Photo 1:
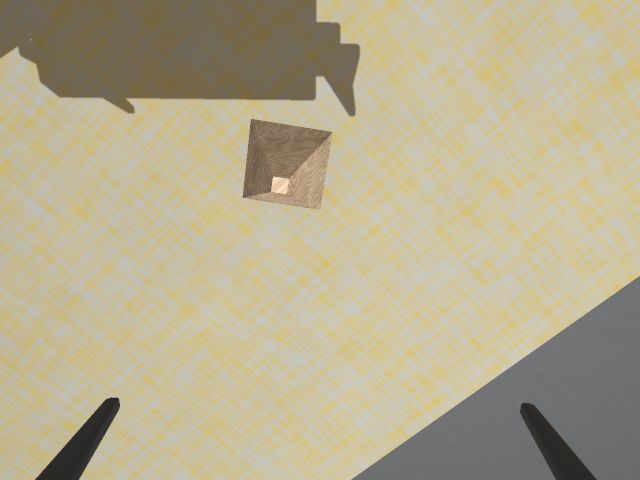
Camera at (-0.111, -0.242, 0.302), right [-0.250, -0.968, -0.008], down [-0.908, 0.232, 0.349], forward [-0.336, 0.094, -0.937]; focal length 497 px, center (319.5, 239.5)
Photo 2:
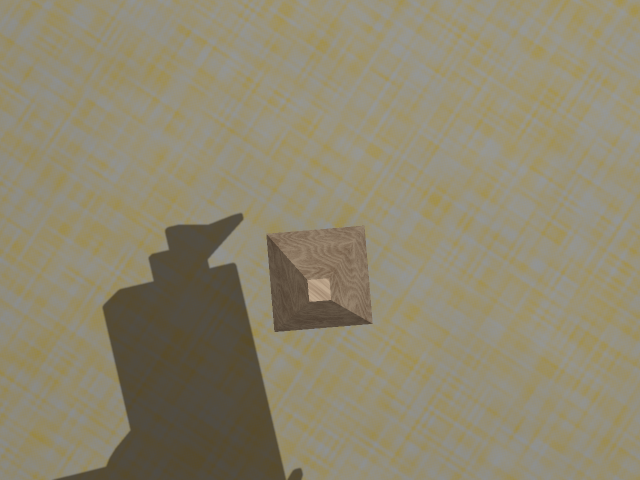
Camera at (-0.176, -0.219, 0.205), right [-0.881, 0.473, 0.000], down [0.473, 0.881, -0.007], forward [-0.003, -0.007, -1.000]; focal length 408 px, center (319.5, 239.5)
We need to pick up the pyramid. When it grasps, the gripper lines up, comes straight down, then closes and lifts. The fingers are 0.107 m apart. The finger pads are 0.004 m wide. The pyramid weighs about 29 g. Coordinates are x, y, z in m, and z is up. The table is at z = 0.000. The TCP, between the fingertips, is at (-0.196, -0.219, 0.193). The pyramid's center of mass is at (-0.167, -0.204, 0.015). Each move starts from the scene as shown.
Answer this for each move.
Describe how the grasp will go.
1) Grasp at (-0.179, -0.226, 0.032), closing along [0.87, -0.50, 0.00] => The fingers miss it, and close on air.
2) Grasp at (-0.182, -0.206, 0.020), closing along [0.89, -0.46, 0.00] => It's held firmly, and lifts cleanly.
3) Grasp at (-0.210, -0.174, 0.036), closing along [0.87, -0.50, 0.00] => A finger hits the pyramid on the way in.
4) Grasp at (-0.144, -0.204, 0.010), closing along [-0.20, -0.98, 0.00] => It slips out as the fingers close.
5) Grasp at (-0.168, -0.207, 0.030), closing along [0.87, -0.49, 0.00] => It's held firmly, and lifts cleanly.
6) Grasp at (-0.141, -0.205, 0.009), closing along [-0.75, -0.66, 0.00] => It slips out as the fingers close.
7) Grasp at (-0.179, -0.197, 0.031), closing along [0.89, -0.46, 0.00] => It's held firmly, and lifts cleanly.
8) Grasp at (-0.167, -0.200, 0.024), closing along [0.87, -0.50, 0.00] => It's held firmly, and lifts cleanly.
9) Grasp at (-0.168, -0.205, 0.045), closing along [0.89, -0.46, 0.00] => It's held firmly, and lifts cleanly.
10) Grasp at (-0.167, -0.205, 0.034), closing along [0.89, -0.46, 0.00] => It's held firmly, and lifts cleanly.
